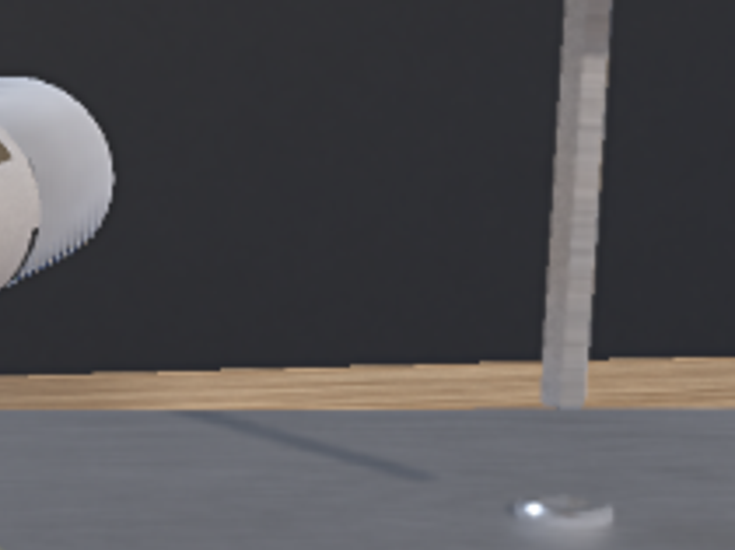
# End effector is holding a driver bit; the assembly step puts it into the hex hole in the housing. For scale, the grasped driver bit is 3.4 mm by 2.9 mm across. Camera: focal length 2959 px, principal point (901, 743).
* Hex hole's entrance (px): (565, 501)
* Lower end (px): (562, 404)
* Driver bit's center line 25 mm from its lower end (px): (586, 33)
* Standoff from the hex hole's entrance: 7 mm
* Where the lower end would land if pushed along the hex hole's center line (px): (556, 500)
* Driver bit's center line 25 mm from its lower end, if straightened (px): (586, 33)

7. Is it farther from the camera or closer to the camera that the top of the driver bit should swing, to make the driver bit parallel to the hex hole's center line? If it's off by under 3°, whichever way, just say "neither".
neither

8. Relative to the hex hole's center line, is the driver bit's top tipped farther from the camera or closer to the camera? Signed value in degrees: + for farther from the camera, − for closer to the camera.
0

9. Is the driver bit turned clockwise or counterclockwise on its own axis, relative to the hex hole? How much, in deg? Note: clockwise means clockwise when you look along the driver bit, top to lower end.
Hard to tell from this view: somewhere between 17° clockwise and 16° counterclockwise. A closer look or another angle would help.
